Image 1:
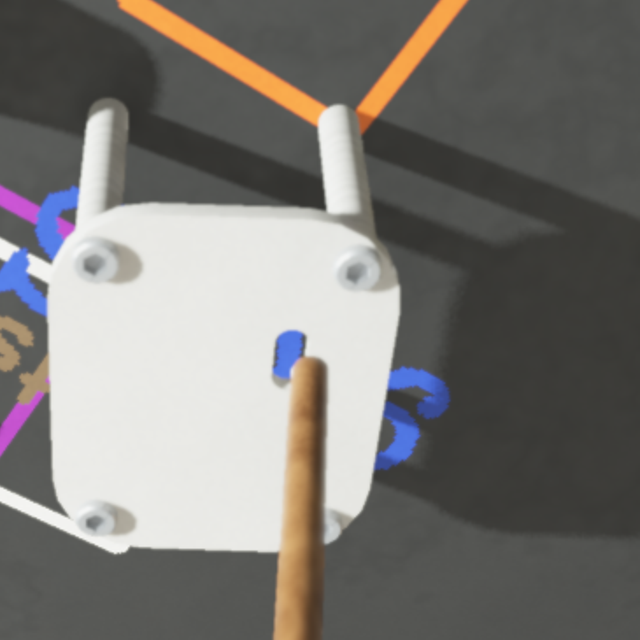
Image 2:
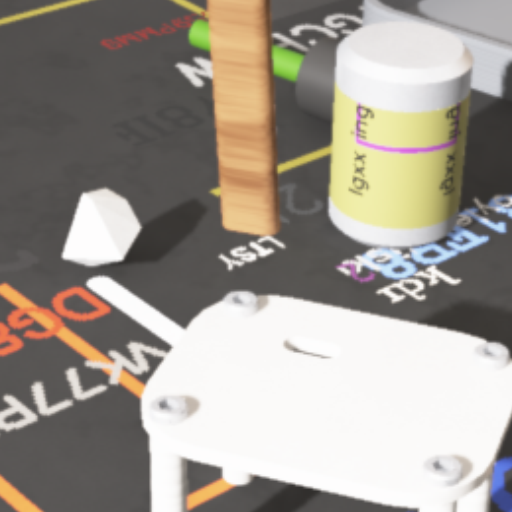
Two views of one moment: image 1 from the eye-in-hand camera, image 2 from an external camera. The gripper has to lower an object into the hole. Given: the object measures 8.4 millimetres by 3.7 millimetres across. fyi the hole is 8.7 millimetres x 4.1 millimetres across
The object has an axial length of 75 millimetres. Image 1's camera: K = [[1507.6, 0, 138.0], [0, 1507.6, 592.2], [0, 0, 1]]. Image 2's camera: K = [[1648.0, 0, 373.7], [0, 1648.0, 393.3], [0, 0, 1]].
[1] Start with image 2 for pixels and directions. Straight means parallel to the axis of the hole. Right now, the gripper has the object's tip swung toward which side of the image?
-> Right

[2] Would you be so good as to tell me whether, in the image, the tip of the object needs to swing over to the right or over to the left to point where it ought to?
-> It needs to swing 3° over to the left.

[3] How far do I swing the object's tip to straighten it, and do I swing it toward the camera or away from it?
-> 4°, toward the camera

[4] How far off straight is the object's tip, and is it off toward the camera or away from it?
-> 4°, away from the camera

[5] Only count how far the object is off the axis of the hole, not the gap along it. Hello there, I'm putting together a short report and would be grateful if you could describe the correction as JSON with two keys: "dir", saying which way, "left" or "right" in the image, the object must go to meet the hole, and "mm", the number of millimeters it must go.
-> {"dir": "right", "mm": 9.2}

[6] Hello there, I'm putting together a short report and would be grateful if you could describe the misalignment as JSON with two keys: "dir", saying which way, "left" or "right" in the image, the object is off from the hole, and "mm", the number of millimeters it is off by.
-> {"dir": "left", "mm": 9.2}

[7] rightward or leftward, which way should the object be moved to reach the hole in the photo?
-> rightward

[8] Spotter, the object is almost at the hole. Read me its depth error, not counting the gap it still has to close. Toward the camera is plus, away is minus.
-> -3.3 mm

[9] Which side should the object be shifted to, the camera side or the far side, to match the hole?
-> The camera side, 3.3 mm.

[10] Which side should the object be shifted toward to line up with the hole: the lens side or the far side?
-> the lens side
